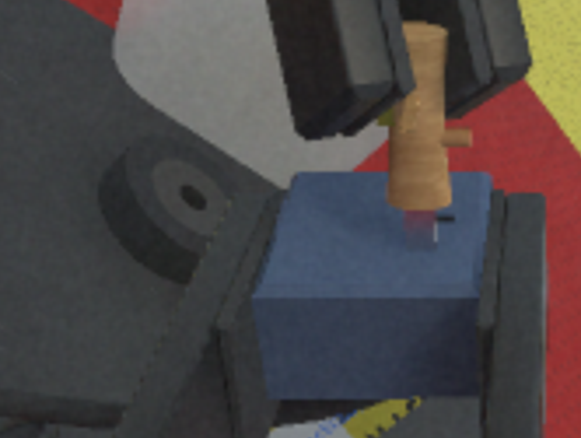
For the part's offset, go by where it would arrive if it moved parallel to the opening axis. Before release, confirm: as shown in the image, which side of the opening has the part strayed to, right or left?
Left
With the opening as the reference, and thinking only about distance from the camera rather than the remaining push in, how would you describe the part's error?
Closer to the camera than the target
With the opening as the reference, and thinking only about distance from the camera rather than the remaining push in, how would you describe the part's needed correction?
Further from the camera
